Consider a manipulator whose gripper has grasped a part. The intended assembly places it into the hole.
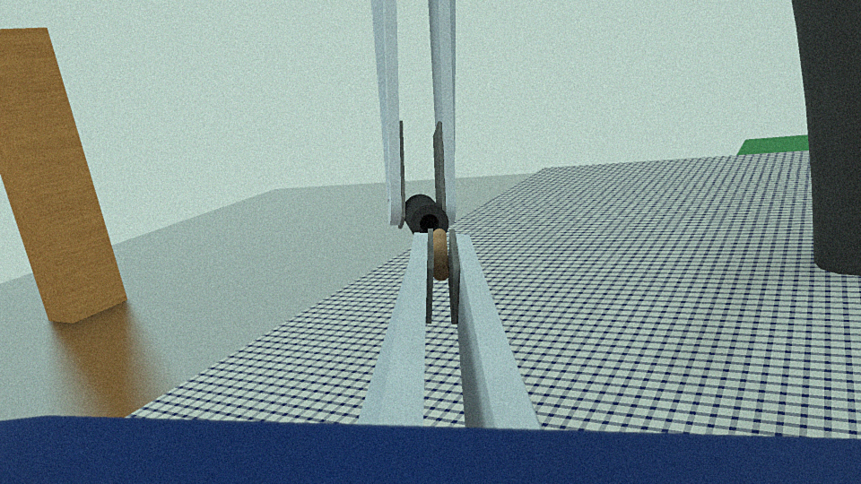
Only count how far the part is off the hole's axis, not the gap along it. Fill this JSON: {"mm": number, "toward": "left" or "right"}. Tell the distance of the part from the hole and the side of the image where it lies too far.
{"mm": 1.5, "toward": "right"}

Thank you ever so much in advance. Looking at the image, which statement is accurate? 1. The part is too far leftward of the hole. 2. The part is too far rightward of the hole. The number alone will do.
2

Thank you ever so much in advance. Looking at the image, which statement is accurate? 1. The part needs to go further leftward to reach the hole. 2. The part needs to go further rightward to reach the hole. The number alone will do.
1

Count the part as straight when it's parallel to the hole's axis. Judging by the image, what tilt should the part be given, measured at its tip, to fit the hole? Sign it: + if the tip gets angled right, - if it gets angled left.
-8°

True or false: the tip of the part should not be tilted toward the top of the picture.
True

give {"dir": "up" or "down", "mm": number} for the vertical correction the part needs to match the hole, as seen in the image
{"dir": "up", "mm": 1.7}
